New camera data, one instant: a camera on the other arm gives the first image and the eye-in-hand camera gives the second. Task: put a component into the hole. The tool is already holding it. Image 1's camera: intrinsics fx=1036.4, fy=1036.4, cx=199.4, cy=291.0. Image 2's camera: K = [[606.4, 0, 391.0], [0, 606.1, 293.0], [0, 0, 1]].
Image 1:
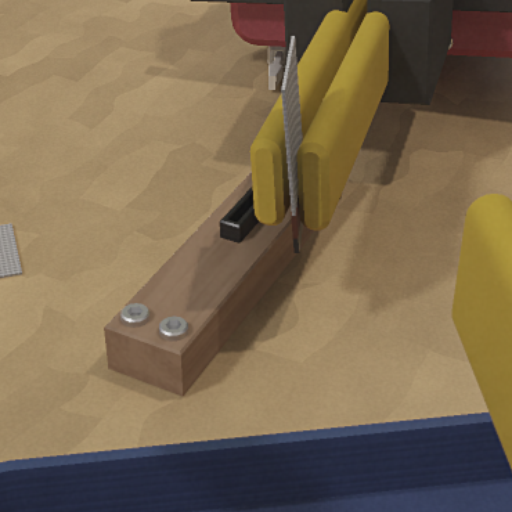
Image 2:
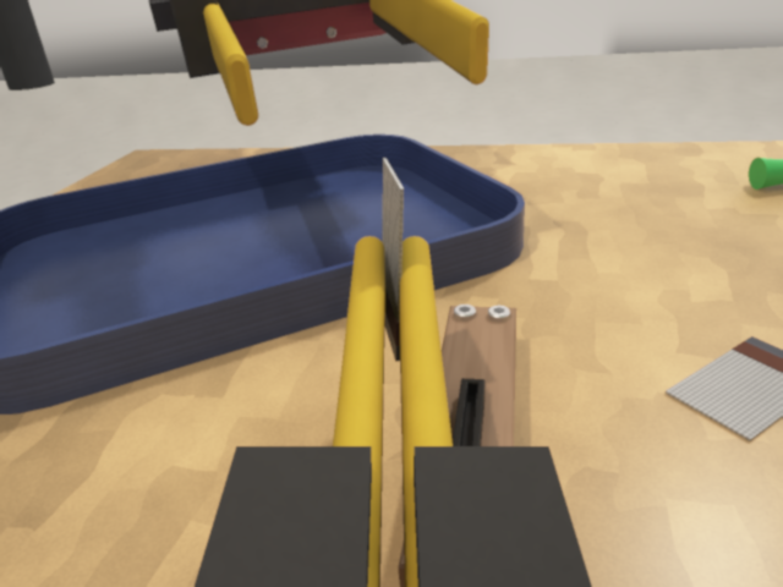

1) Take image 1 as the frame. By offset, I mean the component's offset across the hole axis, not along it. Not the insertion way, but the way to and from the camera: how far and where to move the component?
24 mm farther from the camera

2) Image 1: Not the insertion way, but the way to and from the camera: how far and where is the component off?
24 mm too close to the camera

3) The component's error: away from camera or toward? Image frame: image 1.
Toward the camera.

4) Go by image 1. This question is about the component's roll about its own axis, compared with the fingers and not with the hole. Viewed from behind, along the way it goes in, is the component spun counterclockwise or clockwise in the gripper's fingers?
counterclockwise

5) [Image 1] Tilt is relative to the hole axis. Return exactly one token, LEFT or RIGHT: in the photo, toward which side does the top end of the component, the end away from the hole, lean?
LEFT

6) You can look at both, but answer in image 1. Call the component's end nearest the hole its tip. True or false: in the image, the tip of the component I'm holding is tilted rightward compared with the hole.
True

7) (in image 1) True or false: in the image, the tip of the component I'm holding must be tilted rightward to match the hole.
False

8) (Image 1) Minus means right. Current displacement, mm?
-11 mm

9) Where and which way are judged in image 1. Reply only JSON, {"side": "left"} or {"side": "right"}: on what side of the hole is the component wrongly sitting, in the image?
{"side": "right"}

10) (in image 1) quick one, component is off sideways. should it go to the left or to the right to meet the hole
to the left

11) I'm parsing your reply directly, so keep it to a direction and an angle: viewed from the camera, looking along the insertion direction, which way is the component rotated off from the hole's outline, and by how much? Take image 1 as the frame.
counterclockwise 20°

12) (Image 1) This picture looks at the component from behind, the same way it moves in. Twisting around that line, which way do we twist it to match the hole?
Clockwise.
